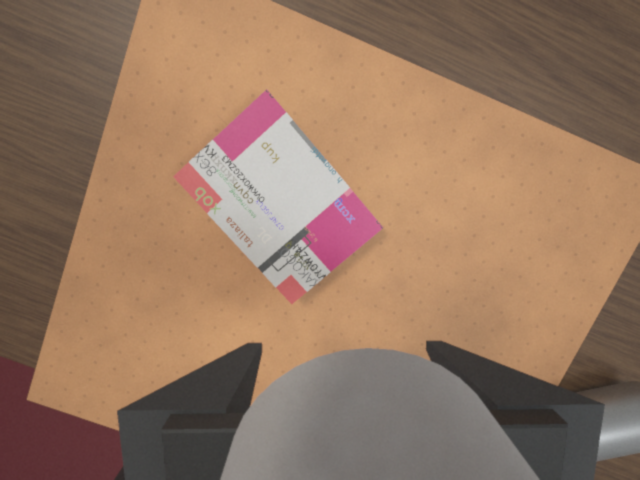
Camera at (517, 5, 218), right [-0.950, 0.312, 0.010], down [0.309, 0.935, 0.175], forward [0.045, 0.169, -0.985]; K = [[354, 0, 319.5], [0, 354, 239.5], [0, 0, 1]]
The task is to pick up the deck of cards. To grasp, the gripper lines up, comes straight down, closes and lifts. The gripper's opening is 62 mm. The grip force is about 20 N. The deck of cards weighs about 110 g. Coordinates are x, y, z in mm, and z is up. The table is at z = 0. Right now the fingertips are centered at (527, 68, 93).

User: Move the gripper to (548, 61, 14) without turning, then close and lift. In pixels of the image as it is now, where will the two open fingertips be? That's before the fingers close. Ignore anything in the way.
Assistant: (244, 283) and (348, 282)

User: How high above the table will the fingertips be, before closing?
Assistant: 14 mm

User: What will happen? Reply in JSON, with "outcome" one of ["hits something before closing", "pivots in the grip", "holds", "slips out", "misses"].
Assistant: {"outcome": "slips out"}

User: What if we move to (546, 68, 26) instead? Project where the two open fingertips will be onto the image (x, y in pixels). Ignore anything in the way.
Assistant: (247, 300) and (356, 299)

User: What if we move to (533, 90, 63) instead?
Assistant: (274, 360) and (404, 358)

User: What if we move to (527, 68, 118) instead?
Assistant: (250, 384) and (449, 381)

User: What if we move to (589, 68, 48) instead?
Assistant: (161, 340) and (282, 339)
